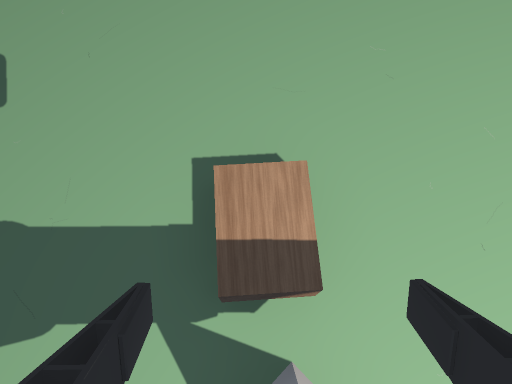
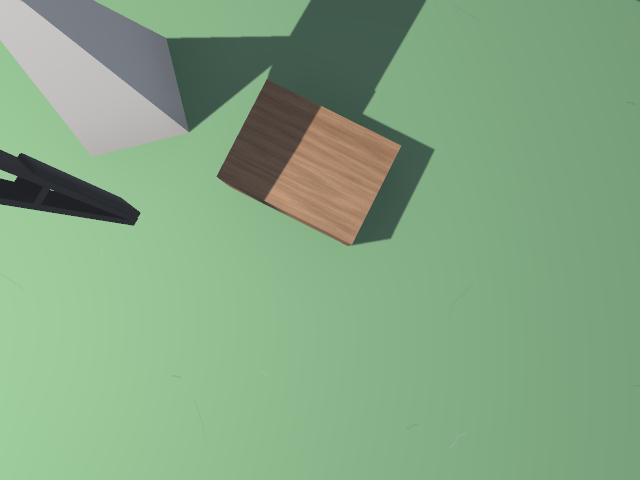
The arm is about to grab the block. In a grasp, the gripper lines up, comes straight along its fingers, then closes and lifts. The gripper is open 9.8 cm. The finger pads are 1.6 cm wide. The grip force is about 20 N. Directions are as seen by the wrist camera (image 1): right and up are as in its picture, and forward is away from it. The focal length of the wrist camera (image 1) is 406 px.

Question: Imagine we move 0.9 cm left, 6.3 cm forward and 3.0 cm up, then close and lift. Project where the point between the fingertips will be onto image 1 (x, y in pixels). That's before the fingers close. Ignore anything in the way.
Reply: (256, 213)

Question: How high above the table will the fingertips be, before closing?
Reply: 1.6 cm

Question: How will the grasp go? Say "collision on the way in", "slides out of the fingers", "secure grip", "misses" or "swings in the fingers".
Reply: secure grip

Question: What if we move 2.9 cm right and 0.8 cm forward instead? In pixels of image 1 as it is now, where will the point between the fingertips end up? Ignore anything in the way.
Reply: (350, 294)
